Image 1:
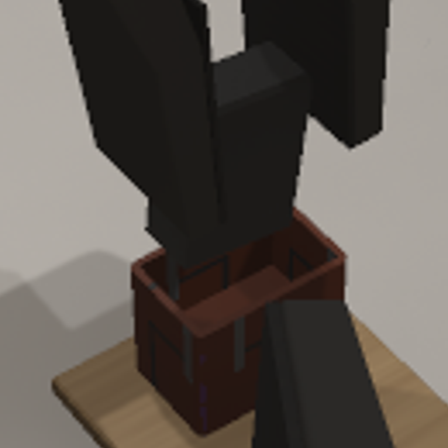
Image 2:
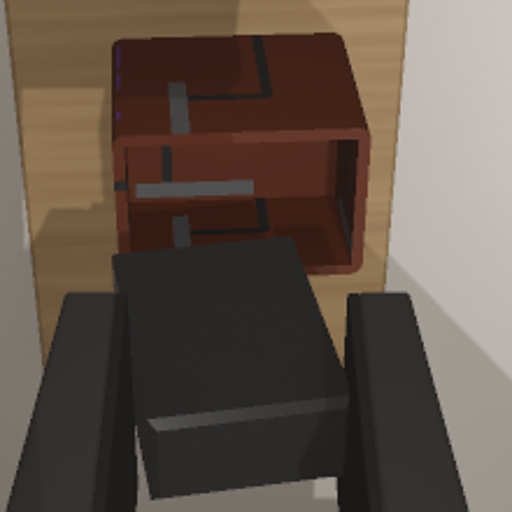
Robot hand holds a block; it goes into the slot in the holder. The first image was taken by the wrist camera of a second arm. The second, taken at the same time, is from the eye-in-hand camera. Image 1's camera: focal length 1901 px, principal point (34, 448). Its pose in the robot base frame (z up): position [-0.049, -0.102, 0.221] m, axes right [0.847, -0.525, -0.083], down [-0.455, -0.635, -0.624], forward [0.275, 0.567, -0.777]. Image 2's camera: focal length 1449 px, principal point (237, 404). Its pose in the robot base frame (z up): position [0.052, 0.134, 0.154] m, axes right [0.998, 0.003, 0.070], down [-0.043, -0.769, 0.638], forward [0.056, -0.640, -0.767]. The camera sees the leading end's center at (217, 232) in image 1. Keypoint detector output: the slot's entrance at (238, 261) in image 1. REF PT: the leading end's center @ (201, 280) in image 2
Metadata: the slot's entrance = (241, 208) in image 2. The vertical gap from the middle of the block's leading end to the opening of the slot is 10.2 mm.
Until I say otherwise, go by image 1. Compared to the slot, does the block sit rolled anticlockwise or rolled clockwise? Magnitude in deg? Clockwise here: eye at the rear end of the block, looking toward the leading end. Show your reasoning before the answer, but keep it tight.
Across its leading end, its midline runs from (169, 252) to (265, 212)
Matched to the slot, that would run from (168, 252) to (265, 212)
So it's rolled about 0°
So: 0°

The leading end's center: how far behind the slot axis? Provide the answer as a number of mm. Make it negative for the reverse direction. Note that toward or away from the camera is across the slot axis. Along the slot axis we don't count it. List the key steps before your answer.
Image 1: leading end at (217, 232), slot at (238, 261)
Image 2: leading end at (201, 280), slot at (241, 208)
Let g be the gap along the axis, d the offset away from image 1's camera, and s the offset to the right in image 1
s ≈ -2.8 mm
In image 1 it looks 4.0 mm out along the axis: 0.7 g + 0.72 d + 0.01 s = 4.0
In image 2 it looks 6.5 mm out along the axis: 0.53 g - 0.63 d + 0.57 s = 6.5
Solving: g = 10.2 mm, d = -4.3 mm
So: -4.3

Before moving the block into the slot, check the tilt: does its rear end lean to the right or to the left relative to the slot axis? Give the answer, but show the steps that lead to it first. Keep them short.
Leading end at (217, 232)
20 mm back along its center line: (231, 115)
If it were straight, that would be at (216, 121)
The difference has a component of 15.3 px to the right
At about 7.79 px/mm, that's 15.3 / 7.79 = 2.0 mm
Its rear end leans asin(2.0 / 20) = 6° that way, so its leading end points to the left
So: Right

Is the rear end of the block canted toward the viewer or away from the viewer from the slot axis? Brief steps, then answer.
If it were straight, the block would be seen about 45° from end-on
It's seen about 49° from end-on
Its rear end leans 49 - 45 = 4° away from the viewer, so its leading end points toward the viewer
So: Away
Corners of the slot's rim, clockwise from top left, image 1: (138, 266), (274, 196), (338, 256), (200, 330)
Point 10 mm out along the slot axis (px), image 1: (238, 210)
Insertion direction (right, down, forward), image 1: [0.08, 0.62, 0.78]
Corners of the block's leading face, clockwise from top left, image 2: (118, 255), (282, 238), (280, 302), (122, 320)
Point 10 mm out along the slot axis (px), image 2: (249, 261)
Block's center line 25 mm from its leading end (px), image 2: (249, 444)
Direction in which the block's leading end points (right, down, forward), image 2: [-0.18, -0.64, 0.75]
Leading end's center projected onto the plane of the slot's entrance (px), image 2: (196, 224)
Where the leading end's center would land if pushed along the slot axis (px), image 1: (218, 283)
